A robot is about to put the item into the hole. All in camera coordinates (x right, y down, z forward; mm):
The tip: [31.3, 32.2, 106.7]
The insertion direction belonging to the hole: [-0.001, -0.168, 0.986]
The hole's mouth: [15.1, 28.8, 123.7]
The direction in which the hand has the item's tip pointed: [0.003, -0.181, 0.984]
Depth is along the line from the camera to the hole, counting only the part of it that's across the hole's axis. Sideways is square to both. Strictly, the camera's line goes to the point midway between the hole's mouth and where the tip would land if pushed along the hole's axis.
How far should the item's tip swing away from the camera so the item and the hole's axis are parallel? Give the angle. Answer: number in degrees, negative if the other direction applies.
1
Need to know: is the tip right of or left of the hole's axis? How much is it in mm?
right, 14.4 mm
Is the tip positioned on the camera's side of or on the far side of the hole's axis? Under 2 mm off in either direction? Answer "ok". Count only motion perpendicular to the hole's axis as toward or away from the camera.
far side
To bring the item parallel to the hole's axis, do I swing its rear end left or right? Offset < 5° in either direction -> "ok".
ok
